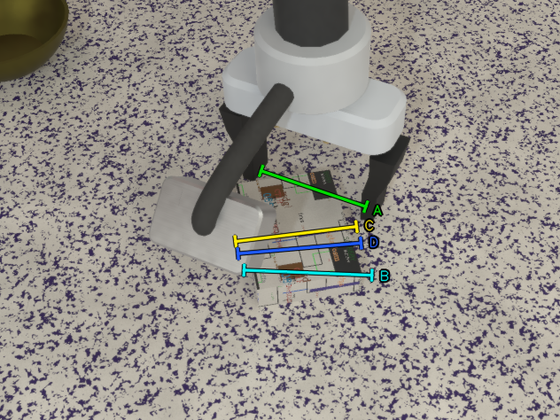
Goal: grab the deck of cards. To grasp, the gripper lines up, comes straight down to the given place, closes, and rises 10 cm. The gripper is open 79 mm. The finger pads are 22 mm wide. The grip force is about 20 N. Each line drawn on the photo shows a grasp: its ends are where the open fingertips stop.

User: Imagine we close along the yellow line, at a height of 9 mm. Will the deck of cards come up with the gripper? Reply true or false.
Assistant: true
